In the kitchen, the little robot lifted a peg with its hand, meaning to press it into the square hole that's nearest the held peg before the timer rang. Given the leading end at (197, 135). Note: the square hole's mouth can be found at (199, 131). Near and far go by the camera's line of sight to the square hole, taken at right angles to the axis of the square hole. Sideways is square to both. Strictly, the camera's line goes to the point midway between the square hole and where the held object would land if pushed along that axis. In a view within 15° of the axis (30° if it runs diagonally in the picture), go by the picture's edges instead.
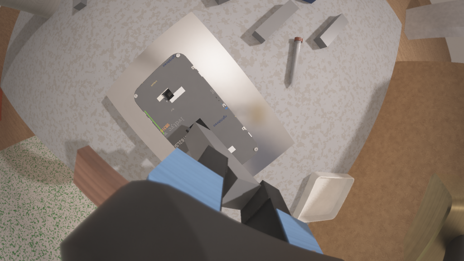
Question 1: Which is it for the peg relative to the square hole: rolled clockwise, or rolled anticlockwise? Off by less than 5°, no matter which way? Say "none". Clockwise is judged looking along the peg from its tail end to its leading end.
Anticlockwise
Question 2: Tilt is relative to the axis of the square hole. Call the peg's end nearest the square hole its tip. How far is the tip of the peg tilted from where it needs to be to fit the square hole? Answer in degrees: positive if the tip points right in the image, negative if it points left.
-21°
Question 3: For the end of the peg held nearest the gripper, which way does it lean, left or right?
right
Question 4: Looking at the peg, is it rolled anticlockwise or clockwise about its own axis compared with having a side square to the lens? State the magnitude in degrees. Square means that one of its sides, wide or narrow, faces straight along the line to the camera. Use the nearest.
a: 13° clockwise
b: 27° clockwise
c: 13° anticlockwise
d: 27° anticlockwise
d
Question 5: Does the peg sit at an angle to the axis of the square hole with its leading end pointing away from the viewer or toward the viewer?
Toward
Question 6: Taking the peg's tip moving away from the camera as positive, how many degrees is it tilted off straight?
-2°
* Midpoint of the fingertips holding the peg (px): (234, 183)
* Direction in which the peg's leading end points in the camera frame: [-0.45, -0.37, 0.81]
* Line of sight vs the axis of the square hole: 15°
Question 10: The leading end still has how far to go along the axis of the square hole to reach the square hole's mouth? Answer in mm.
Can't tell exactly from this far: about 8 to 27 mm. A closer look would help.
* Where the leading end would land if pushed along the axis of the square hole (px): (199, 131)
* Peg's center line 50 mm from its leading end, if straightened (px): (192, 154)
